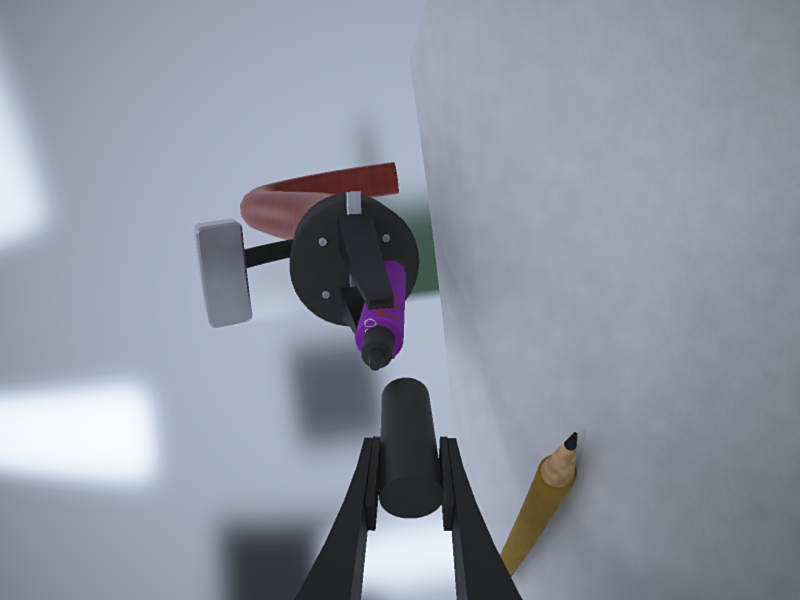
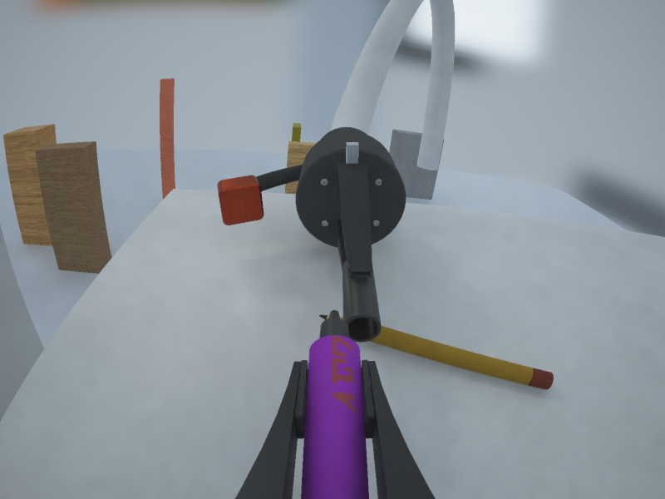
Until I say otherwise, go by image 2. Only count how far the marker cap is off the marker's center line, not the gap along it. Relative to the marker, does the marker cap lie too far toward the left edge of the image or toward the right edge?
It lies too far toward the right edge.

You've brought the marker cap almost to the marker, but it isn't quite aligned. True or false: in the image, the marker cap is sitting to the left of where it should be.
False

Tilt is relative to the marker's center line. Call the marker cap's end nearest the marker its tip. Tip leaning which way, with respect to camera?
Toward the camera.

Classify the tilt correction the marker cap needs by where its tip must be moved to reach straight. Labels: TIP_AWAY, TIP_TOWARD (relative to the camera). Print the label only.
TIP_AWAY

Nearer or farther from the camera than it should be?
farther

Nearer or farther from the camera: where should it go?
nearer
